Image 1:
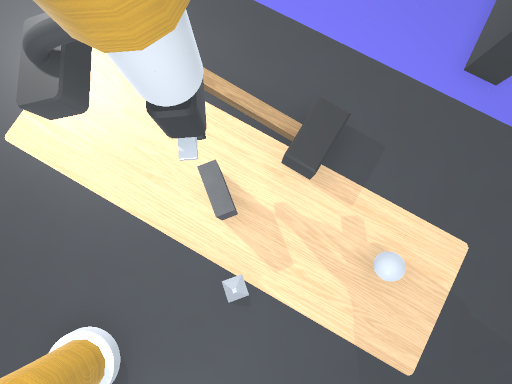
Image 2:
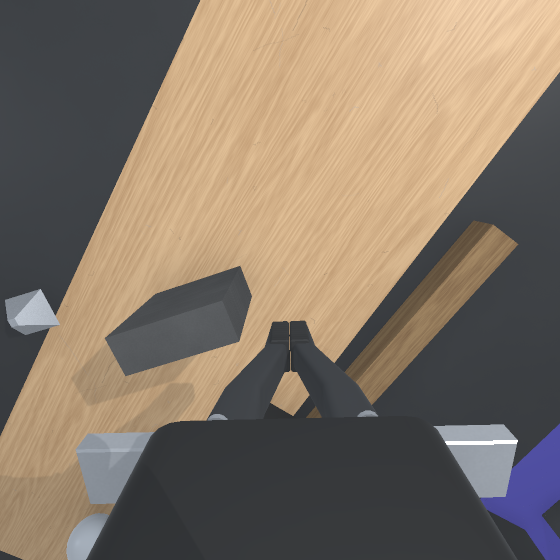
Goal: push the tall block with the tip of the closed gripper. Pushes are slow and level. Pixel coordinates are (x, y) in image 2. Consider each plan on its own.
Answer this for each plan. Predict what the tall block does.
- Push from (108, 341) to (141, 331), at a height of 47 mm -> It slides along with almost no turn.
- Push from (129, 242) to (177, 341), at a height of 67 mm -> It starts to tip over.
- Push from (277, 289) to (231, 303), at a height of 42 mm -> It slides along with almost no turn.
